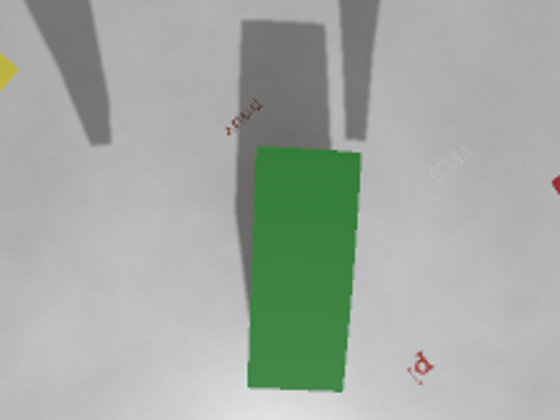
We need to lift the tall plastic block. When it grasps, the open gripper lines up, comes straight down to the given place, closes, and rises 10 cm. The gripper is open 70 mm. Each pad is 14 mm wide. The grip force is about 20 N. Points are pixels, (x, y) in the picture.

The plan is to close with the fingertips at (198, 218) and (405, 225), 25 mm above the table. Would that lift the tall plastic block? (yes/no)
yes
